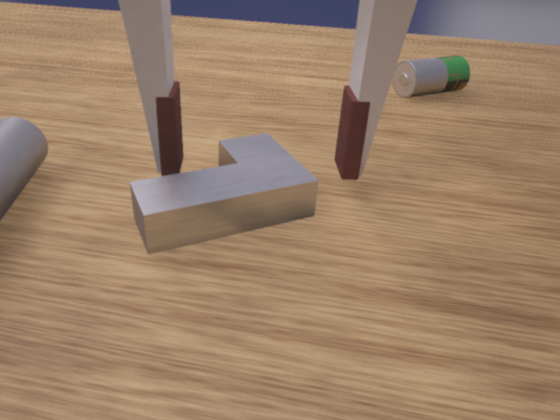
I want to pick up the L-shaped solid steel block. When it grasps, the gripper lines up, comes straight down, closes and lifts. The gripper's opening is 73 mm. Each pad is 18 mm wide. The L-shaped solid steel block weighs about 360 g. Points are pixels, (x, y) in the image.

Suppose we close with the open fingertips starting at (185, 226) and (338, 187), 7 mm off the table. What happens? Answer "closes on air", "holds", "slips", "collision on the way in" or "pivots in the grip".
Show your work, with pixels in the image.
Way in: a finger hits the L-shaped solid steel block at (174, 192).
Answer: collision on the way in
